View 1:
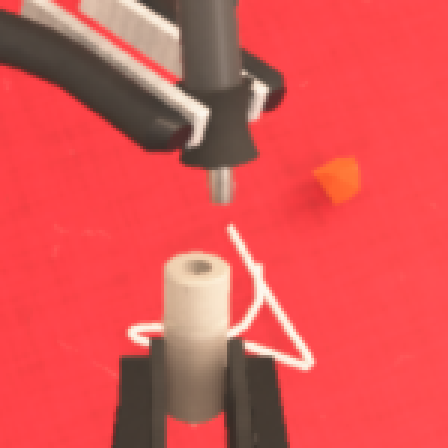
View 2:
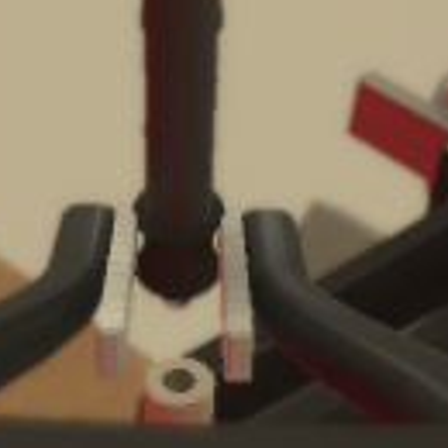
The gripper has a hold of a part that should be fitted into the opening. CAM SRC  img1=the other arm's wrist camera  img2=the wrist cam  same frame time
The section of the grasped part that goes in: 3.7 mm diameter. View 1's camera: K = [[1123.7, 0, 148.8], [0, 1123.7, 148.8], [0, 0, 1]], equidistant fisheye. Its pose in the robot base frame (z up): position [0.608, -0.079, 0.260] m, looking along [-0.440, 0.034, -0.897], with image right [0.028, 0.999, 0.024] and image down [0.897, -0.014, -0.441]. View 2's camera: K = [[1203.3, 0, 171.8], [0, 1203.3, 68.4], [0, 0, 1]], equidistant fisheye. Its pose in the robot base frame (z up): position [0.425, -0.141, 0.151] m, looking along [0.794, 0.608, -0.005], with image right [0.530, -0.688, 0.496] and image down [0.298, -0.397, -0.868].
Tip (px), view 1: (222, 200)
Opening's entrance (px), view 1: (197, 266)
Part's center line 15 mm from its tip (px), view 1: (213, 88)
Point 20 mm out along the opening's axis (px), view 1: (199, 129)
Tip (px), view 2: (177, 298)
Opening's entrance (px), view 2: (179, 380)
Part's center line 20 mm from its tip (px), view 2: (179, 183)
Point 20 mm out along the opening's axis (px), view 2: (183, 262)
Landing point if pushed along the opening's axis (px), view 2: (175, 360)
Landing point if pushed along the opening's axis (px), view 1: (219, 273)
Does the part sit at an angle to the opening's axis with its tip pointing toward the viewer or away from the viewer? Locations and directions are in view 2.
Away
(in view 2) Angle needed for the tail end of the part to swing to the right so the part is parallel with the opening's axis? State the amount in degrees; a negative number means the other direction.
+1
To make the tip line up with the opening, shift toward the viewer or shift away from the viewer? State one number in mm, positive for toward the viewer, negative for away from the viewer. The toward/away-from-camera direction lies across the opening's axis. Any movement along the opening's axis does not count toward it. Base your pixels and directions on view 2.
+3.6
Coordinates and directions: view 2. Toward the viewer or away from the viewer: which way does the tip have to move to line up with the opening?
Toward
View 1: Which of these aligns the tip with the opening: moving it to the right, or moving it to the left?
Left
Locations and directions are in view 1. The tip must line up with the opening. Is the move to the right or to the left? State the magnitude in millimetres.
3.1 mm left
